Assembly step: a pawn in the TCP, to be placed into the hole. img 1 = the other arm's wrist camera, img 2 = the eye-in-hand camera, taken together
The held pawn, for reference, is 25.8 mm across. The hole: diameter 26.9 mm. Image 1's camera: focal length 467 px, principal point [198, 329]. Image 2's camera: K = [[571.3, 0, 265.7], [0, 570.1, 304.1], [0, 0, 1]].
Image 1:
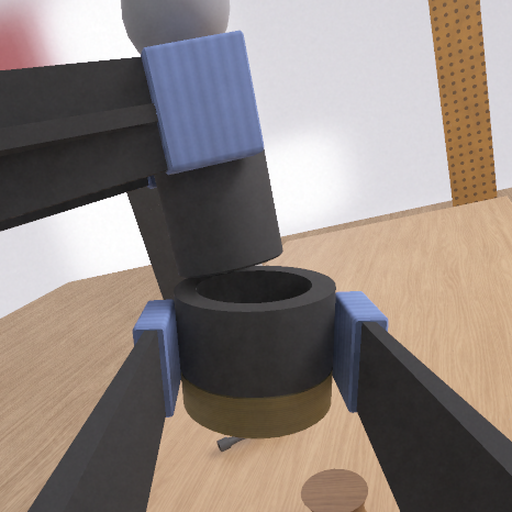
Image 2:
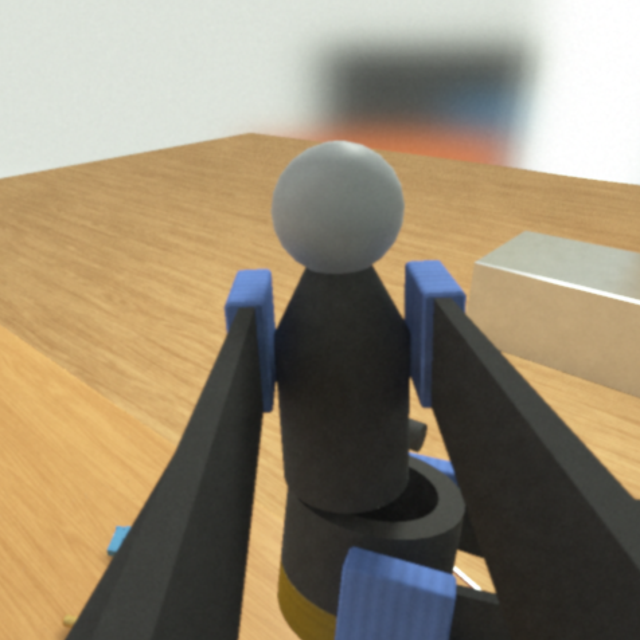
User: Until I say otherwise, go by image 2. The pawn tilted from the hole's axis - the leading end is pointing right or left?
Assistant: Right

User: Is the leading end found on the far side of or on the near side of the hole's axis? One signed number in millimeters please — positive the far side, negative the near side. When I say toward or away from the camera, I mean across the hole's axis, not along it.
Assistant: -4.2

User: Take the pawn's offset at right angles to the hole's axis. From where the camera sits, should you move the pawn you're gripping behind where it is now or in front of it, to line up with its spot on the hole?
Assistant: Behind

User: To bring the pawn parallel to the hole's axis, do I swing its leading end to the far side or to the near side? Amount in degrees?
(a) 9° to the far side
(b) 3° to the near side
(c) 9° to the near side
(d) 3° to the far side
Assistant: c

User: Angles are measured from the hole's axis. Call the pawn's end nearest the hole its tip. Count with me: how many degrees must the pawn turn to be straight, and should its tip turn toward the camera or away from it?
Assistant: 9 degrees, toward the camera.
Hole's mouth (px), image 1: [252, 285]
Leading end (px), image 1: [230, 264]
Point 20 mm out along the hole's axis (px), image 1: [250, 196]
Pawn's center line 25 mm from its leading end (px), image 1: [207, 157]
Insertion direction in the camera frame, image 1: [0.07, 0.93, 0.36]
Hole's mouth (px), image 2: [374, 484]
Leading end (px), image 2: [345, 472]
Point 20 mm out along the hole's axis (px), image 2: [386, 398]
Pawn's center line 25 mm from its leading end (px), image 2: [341, 365]
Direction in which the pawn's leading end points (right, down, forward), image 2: [0.07, 0.93, 0.35]
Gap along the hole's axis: 3.9 mm
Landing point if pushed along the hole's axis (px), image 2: [343, 489]
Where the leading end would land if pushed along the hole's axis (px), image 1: [231, 279]
